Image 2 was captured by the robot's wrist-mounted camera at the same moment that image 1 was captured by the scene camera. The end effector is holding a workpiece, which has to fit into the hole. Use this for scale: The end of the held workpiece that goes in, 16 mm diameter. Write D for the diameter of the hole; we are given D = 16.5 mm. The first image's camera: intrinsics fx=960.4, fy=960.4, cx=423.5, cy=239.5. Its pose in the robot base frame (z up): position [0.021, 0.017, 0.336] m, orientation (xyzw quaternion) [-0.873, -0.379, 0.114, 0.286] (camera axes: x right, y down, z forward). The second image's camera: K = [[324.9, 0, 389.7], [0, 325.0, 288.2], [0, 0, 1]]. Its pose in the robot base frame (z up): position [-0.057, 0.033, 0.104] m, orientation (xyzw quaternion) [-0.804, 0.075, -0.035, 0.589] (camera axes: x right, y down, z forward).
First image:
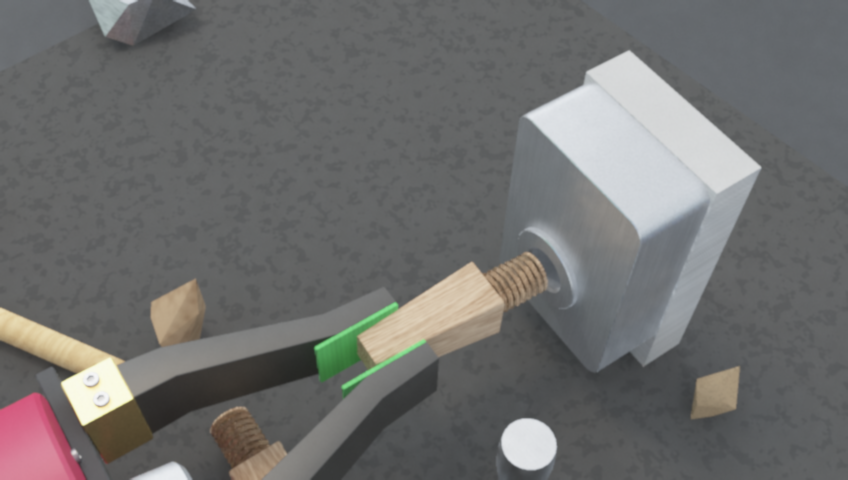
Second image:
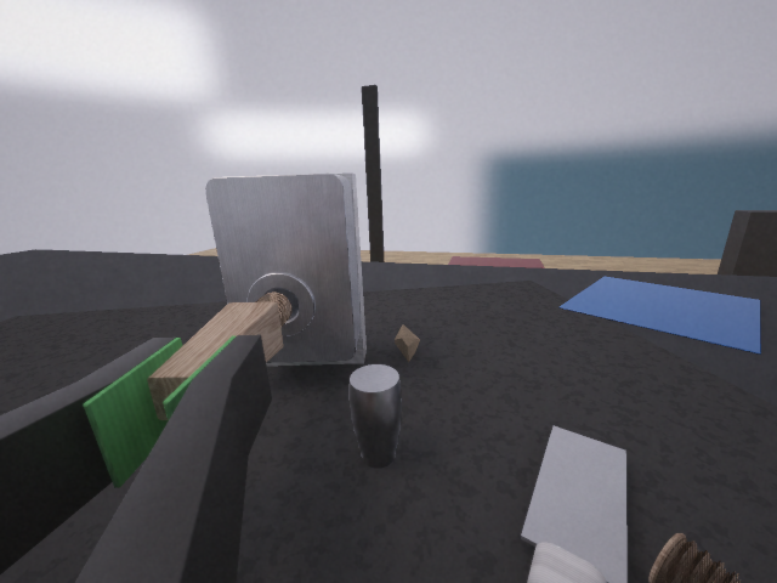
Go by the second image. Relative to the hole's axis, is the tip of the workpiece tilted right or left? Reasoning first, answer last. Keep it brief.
Tip at (275, 307)
20 mm back along its center line: (257, 324)
If it were straight, that would be at (259, 325)
The difference has a component of 1.6 px left
At about 2.46 px/mm, that's 1.6 / 2.46 = 0.7 mm
Its back end leans asin(0.7 / 20) = 2° that way, so its tip points right
So: right
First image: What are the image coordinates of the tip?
(535, 271)
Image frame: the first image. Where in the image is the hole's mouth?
(543, 270)
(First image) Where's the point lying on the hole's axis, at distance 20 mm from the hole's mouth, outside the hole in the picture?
(499, 295)
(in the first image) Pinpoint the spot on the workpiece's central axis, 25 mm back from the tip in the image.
(477, 301)
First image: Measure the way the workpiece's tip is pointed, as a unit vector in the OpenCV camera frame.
[0.85, -0.41, 0.34]
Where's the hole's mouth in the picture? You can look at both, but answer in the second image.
(280, 305)
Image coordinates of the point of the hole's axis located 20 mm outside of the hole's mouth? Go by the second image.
(265, 322)
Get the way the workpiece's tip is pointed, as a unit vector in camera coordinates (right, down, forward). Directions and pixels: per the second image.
[0.03, -0.28, 0.96]
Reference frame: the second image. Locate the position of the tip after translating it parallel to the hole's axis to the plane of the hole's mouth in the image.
(278, 305)
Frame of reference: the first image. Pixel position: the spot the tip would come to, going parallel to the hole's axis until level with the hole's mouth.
(542, 267)
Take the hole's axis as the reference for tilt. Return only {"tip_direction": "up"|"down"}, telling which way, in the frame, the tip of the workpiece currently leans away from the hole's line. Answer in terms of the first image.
{"tip_direction": "down"}
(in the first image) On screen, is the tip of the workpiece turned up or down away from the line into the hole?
down
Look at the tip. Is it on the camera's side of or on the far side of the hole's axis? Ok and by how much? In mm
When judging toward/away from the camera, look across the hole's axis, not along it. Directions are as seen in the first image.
0.3 mm to the far side
